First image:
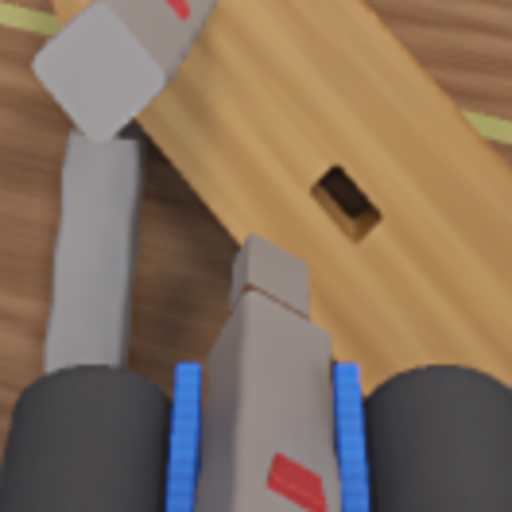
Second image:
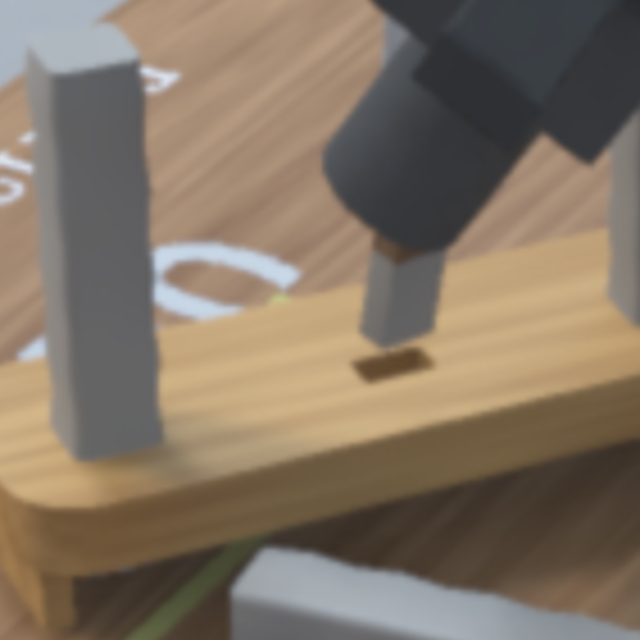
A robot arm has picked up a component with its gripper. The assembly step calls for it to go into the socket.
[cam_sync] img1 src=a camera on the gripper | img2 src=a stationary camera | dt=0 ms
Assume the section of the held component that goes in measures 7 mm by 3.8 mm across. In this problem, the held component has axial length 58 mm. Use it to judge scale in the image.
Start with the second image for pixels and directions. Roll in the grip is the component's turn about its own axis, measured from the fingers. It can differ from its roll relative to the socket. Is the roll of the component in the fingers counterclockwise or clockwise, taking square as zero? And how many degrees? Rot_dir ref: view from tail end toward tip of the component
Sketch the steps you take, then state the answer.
Across its tip, its midline runs from (383, 324) to (409, 342)
Square in the fingers, that would run from (378, 327) to (414, 338)
So it's rolled about 29° clockwise
=> 29° clockwise
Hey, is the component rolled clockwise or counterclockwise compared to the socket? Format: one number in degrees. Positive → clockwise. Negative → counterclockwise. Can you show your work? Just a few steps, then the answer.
Across its tip, its midline runs from (383, 324) to (409, 342)
Matched to the socket, that would run from (388, 323) to (403, 343)
So it's rolled about 18° counterclockwise
=> -18
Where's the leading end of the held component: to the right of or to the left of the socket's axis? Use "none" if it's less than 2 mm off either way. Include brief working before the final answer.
Tip at (396, 333), socket at (393, 364)
Gap along the axis ≈ 9.1 mm
Pushed straight in, it lands at (397, 410)
Its miss has a component of 3.7 px right
Scale that way ≈ 10.01 px/mm
Offset = 3.7 / 10.01 = 0.4 mm
=> none
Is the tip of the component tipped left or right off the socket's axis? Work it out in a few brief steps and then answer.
Tip at (396, 333)
10 mm back along its center line: (409, 248)
If it were straight, that would be at (394, 246)
The difference has a component of 15.2 px right
At about 10.34 px/mm, that's 15.2 / 10.34 = 1.5 mm
Its tail end leans asin(1.5 / 10) = 9° that way, so its tip points left
=> Left
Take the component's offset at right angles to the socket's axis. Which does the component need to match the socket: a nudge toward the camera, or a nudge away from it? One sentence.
It needs a nudge away from the camera.
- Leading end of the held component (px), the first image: (271, 262)
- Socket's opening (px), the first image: (345, 203)
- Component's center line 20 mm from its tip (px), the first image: (269, 381)
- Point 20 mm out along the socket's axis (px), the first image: (350, 270)
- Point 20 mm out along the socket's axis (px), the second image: (389, 195)
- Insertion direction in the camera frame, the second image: [-0.10, 0.82, 0.56]
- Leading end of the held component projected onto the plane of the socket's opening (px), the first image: (274, 232)
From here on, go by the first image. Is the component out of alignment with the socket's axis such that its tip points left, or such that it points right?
Left
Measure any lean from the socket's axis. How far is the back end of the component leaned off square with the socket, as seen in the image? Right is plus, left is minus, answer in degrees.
2°
